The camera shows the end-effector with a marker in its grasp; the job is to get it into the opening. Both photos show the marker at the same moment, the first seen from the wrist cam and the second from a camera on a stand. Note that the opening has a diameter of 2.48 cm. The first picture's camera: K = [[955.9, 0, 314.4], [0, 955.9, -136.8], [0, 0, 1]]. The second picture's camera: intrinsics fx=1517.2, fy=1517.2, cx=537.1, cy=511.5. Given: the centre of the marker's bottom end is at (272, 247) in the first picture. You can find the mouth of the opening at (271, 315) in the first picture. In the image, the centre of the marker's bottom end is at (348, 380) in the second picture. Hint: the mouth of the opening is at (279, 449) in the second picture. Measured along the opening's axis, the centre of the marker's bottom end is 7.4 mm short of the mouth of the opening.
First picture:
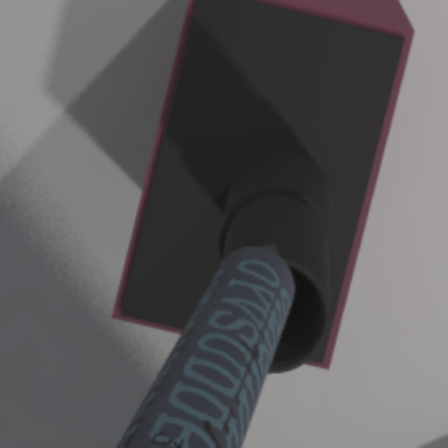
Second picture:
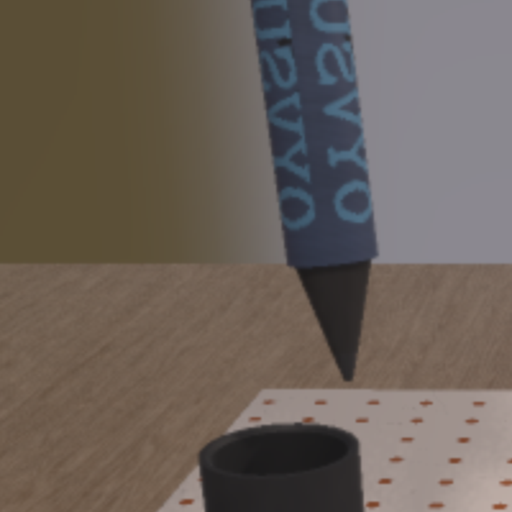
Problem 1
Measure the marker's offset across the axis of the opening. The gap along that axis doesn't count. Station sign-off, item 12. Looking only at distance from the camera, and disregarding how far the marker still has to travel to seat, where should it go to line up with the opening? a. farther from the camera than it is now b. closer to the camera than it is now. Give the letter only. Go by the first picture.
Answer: a
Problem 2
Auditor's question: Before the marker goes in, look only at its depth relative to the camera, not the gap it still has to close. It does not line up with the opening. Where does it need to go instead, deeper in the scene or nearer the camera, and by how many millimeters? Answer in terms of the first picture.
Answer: Deeper in the scene, 20 mm
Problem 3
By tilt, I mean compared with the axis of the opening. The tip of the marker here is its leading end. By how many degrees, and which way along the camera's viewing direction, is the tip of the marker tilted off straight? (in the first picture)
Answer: 3° away from the camera
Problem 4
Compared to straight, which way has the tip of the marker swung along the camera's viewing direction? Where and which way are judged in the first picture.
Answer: Away from the camera
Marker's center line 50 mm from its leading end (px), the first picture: (226, 347)
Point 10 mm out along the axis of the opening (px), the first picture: (269, 337)
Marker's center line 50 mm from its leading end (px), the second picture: (313, 110)
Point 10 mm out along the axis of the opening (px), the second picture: (274, 396)
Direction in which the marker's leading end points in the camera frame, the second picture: [0.10, 0.96, 0.26]
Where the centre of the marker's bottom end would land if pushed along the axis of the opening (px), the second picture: (351, 417)
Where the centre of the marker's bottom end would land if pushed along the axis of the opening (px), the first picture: (273, 234)
